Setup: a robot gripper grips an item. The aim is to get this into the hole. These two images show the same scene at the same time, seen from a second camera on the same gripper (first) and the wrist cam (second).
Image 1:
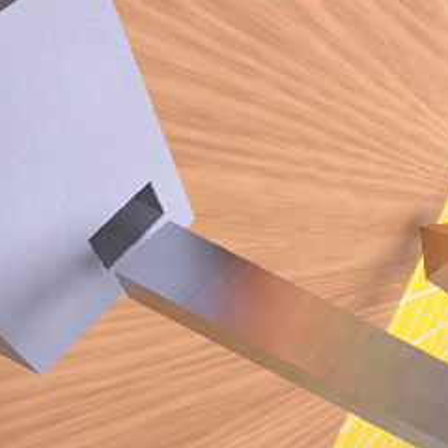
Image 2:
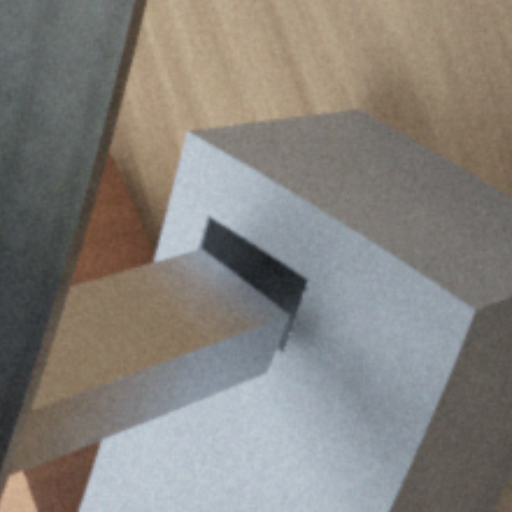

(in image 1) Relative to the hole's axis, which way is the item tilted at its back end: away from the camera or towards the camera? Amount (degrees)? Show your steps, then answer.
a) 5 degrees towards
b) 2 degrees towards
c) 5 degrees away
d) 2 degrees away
Tip at [148, 258]
50 mm back along its center line: [424, 401]
If it were straight, that would be at [424, 404]
The difference has a component of 1.6 px towards the camera
At about 0.92 px/mm, that's 1.6 / 0.92 = 1.7 mm
Its back end leans asin(1.7 / 50) = 2° that way, so its tip points away from the camera
=> b
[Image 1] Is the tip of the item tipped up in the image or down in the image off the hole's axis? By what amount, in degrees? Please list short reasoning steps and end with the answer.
Tip at [148, 258]
50 mm back along its center line: [424, 401]
If it were straight, that would be at [424, 404]
The difference has a component of 3.2 px up in the image
At about 6.38 px/mm, that's 3.2 / 6.38 = 0.5 mm
Its back end leans asin(0.5 / 50) = 1° that way, so its tip points down in the image
=> down, 1 degree
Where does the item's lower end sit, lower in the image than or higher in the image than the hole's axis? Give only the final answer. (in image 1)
lower
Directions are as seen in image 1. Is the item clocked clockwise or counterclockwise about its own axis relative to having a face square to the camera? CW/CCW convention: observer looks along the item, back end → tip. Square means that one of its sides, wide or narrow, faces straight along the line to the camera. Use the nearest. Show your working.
Across its tip, its midline runs from [120, 284] to [174, 233]
Square to the camera, that would run from [128, 291] to [168, 225]
So it's rolled about 25° clockwise
=> clockwise
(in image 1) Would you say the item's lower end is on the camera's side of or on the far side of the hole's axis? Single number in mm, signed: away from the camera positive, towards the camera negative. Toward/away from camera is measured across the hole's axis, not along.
-1.3
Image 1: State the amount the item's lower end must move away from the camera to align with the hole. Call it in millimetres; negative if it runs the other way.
1.3
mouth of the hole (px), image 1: [128, 226]
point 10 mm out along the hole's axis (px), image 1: [183, 255]
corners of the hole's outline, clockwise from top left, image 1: [88, 240], [150, 181], [164, 214], [107, 270]
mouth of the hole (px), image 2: [246, 283]
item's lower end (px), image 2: [234, 309]
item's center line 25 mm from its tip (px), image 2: [64, 369]
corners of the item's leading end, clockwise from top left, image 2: [201, 248], [289, 315], [267, 372], [182, 305]
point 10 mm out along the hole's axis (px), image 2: [188, 299]
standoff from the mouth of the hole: 6.2 mm
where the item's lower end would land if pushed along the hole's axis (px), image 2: [269, 299]
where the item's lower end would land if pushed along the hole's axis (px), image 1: [114, 240]
